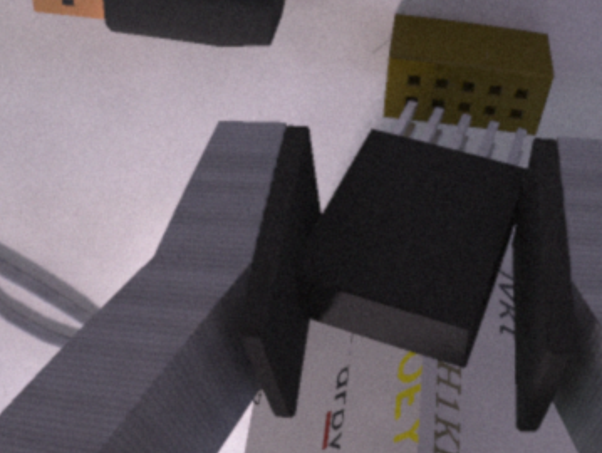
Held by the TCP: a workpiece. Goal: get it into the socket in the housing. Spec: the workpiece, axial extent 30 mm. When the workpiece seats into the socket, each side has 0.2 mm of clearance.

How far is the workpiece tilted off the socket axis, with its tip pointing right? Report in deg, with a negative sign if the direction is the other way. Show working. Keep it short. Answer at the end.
Tip at (465, 128)
20 mm back along its center line: (412, 247)
If it were straight, that would be at (465, 255)
The difference has a component of 53.2 px left
At about 9.47 px/mm, that's 53.2 / 9.47 = 5.6 mm
Its rear end leans asin(5.6 / 20) = 16° that way, so its tip points right
Answer: 16

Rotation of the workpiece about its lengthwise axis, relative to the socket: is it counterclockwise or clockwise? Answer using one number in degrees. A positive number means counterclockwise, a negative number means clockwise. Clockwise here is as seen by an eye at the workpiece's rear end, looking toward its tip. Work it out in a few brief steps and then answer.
Across its tip, its midline runs from (409, 114) to (524, 143)
Matched to the socket, that would run from (409, 110) to (523, 147)
So it's rolled about 5° counterclockwise
Answer: 5

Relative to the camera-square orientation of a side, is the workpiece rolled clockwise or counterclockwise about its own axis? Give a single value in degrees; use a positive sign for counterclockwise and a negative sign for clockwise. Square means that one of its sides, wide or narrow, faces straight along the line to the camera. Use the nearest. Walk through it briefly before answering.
Across its tip, its midline runs from (409, 114) to (524, 143)
Square to the camera, that would run from (410, 104) to (520, 153)
So it's rolled about 14° counterclockwise
Answer: 14
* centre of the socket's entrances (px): (466, 98)
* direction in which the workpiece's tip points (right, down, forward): [0.32, -0.75, 0.58]
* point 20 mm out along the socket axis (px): (465, 212)
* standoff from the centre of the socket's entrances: 5.9 mm
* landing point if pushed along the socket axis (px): (466, 98)
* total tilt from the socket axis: 16°
